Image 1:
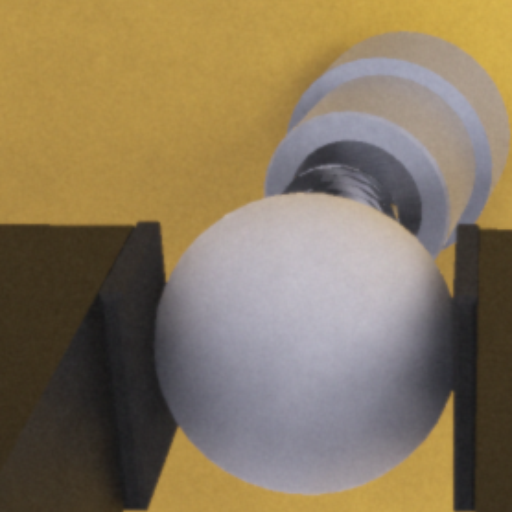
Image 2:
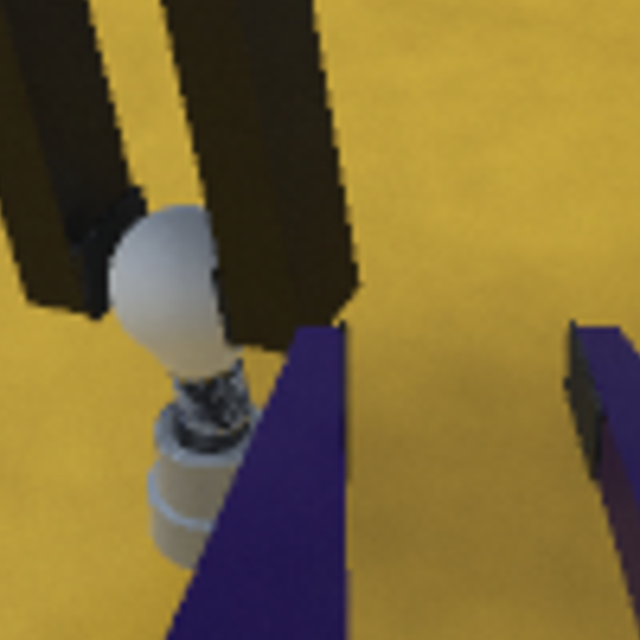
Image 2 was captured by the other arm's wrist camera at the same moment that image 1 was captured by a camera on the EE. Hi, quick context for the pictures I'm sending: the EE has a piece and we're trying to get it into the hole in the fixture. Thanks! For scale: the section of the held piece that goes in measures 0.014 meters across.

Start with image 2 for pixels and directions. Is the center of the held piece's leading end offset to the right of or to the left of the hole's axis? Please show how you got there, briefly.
Leading end at (217, 414), hole at (210, 425)
Gap along the axis ≈ 3.0 mm
Pushed straight in, it lands at (217, 425)
Its miss has a component of 7.7 px to the right
Scale that way ≈ 5.22 px/mm
Offset = 7.7 / 5.22 = 1.5 mm
So: right
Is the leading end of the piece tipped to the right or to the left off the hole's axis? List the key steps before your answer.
Leading end at (217, 414)
30 mm back along its center line: (187, 285)
If it were straight, that would be at (212, 293)
The difference has a component of 25.0 px to the left
At about 5.55 px/mm, that's 25.0 / 5.55 = 4.5 mm
Its rear end leans asin(4.5 / 30) = 9° that way, so its leading end points to the right
So: right
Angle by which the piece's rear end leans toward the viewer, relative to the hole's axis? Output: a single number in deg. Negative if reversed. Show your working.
If it were straight, the piece would be seen about 46° from end-on
It's seen about 52° from end-on
Its rear end leans 52 - 46 = 6° away from the viewer, so its leading end points toward the viewer
So: -6
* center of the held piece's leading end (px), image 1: (337, 220)
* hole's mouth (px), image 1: (355, 205)
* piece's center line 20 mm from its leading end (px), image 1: (320, 295)
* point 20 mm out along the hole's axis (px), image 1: (304, 274)
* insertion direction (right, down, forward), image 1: [0.16, -0.45, 0.88]
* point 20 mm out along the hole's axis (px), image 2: (206, 347)
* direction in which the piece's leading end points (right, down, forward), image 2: [0.15, 0.85, 0.51]
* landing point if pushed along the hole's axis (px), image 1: (345, 210)
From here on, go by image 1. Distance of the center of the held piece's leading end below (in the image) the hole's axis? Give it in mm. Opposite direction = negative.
+0.7
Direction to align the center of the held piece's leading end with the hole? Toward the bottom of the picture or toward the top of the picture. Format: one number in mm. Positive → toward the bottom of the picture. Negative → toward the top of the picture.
-0.7
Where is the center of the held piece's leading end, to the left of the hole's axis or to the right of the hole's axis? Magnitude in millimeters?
1.3 mm left
